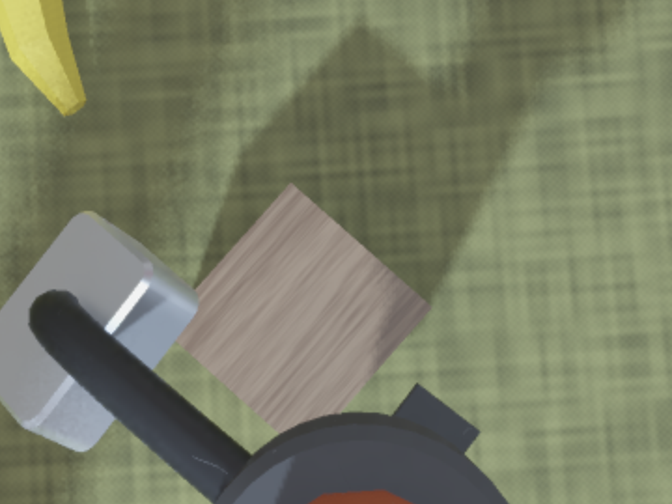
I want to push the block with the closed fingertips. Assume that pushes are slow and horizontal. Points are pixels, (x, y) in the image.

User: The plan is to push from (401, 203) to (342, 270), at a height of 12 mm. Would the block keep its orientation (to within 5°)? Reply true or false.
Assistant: true
